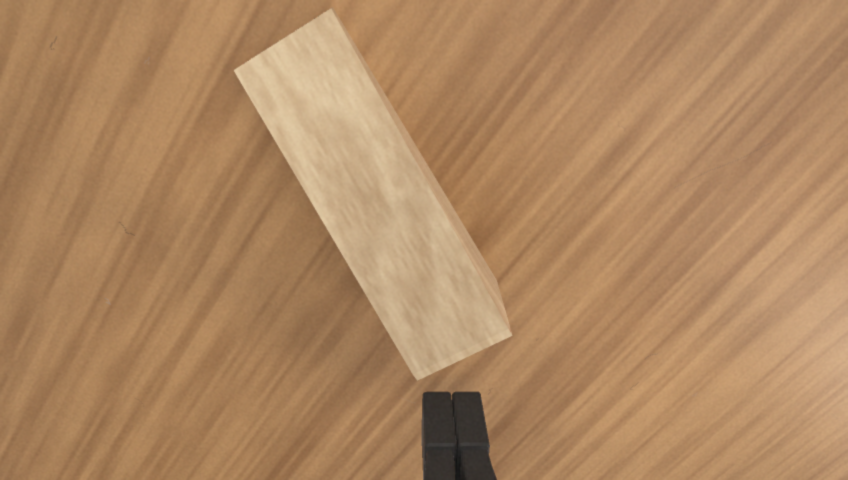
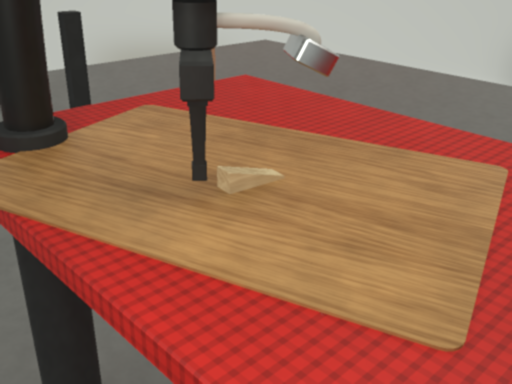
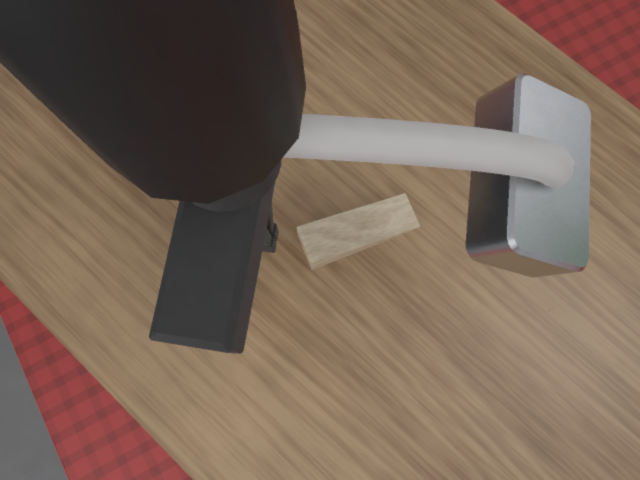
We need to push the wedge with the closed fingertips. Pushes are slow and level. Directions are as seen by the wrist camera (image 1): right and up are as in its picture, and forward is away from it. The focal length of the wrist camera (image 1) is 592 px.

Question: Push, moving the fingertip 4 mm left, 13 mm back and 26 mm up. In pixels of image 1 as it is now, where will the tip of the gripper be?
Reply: [433, 316]

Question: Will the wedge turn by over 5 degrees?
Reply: No.
